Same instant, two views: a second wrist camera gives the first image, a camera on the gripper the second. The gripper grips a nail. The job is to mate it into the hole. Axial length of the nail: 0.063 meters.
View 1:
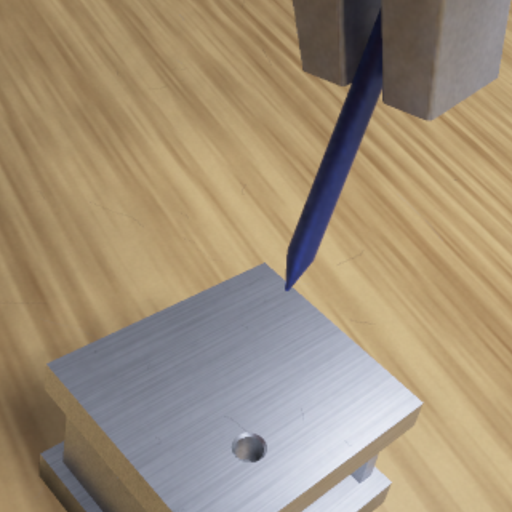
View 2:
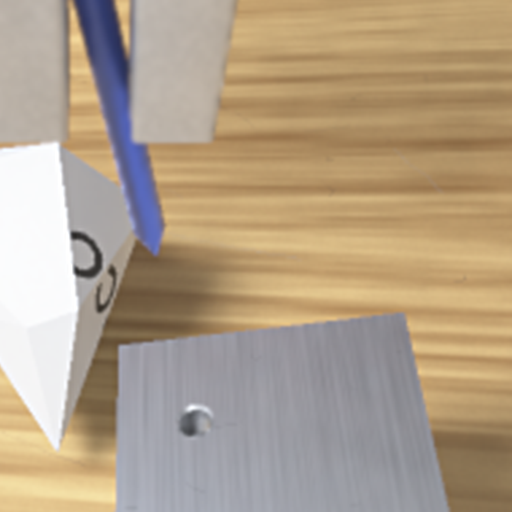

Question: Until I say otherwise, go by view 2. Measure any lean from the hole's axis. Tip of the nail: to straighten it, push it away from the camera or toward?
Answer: Toward
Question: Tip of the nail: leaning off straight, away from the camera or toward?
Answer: Away
